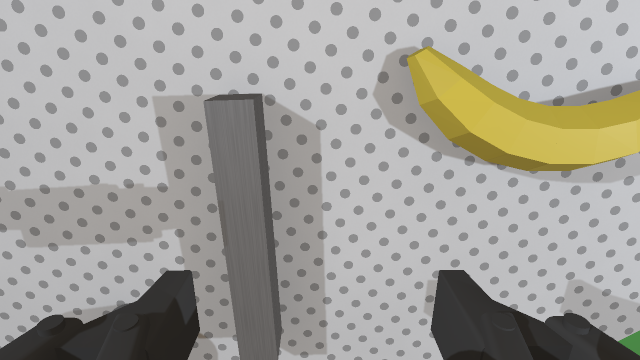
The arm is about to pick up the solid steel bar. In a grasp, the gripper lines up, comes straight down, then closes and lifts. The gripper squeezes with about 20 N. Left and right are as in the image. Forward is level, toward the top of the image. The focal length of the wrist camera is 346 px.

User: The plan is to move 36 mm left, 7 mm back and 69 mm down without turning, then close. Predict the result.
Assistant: It's held firmly, and lifts cleanly.

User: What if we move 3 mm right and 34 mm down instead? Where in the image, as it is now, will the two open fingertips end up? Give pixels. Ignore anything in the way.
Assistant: [235, 239] and [414, 239]

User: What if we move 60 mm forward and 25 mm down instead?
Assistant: [199, 69] and [430, 70]

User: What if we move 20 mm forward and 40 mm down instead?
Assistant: [225, 182] and [405, 183]

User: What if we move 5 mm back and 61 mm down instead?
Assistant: [242, 220] and [389, 220]

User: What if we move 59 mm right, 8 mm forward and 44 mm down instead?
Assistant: [382, 208] and [551, 208]
